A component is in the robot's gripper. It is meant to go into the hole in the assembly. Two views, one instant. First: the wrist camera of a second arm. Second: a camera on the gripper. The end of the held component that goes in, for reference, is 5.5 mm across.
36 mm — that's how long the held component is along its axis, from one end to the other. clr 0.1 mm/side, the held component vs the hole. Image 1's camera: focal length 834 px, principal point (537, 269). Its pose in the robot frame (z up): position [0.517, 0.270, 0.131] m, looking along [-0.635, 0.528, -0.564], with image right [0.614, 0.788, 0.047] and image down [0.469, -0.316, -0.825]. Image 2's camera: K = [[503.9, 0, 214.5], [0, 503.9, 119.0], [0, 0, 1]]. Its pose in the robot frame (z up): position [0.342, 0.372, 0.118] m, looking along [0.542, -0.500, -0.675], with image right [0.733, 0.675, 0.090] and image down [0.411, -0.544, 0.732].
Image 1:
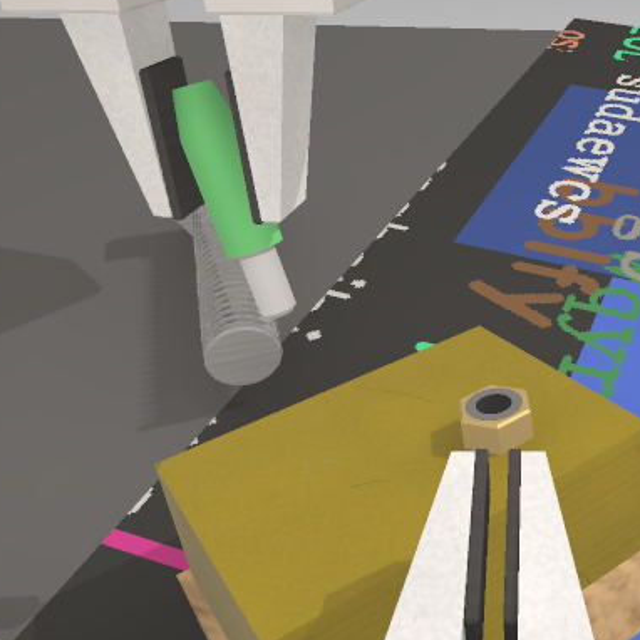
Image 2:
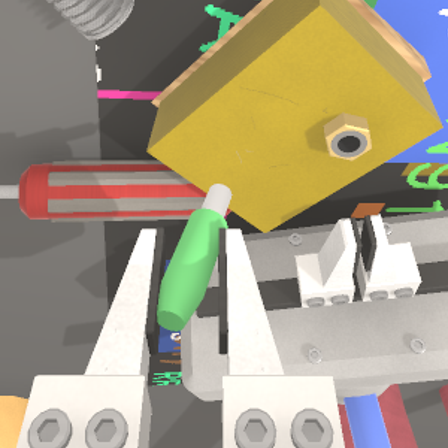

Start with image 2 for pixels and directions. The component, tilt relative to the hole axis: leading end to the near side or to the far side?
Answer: far side
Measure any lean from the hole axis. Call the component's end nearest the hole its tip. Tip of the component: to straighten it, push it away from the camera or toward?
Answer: Toward
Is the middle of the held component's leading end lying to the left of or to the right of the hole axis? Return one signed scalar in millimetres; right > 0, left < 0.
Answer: -32
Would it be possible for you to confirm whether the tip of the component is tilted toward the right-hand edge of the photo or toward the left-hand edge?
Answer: It is tilted toward the right-hand edge.
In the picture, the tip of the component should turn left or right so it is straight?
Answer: left
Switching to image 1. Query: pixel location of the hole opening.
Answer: (493, 404)
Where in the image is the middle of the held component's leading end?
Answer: (280, 313)
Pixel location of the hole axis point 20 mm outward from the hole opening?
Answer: (478, 290)
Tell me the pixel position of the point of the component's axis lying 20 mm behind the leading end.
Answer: (233, 191)
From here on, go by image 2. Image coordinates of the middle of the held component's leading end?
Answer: (221, 190)
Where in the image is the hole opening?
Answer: (348, 144)
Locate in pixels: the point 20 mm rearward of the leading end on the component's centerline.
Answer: (196, 254)
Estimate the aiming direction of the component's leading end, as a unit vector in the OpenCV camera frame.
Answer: [0.27, -0.53, 0.80]
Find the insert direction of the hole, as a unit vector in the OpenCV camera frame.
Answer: [0.08, -0.62, 0.78]
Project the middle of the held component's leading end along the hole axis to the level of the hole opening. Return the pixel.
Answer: (225, 142)
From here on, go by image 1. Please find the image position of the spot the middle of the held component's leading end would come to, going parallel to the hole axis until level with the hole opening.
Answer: (303, 406)
